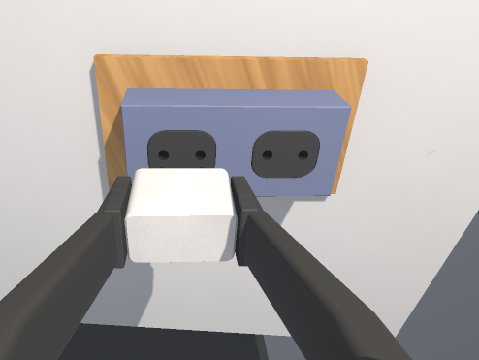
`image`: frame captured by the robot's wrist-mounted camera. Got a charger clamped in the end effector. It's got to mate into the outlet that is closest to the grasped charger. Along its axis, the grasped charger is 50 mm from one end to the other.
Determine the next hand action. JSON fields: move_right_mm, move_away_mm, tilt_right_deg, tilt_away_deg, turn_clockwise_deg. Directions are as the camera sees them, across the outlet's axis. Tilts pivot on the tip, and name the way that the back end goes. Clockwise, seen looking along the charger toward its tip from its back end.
{"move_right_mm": 0.3, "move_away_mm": -0.2, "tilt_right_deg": 0, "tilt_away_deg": 0, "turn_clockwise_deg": 0}

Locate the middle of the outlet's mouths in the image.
x=181, y=155

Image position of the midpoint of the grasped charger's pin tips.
x=181, y=170

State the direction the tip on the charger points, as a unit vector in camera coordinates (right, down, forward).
[-0.05, -0.50, 0.86]

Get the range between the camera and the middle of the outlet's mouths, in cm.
19.3 cm

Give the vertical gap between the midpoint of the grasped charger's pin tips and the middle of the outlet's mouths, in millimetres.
15 mm

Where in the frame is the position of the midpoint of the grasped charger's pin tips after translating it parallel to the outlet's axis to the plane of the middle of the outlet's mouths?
x=181, y=155
